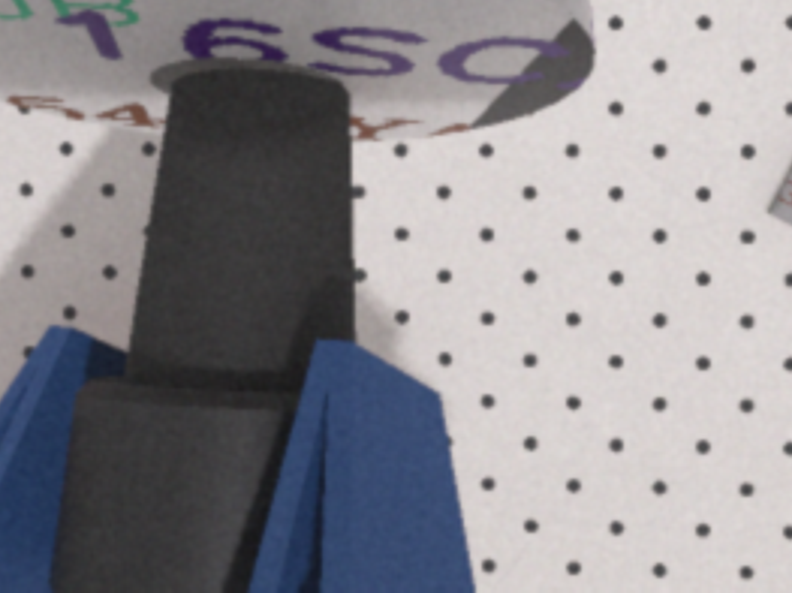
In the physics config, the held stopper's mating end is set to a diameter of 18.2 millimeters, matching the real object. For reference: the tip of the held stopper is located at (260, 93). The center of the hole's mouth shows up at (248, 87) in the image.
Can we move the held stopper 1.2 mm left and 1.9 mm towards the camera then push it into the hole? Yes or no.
No. That move goes the wrong way. Shift the held stopper 1.2 mm left and 1.9 mm away from the camera. Then slide it straight in.
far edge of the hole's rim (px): (247, 110)
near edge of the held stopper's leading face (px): (263, 68)
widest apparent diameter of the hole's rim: 198 px
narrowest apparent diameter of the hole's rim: 52 px
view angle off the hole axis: 75 deg
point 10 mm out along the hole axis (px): (239, 198)
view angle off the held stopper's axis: 76 deg
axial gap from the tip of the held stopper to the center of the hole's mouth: 1.0 mm
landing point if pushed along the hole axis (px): (261, 82)
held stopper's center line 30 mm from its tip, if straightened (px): (231, 485)
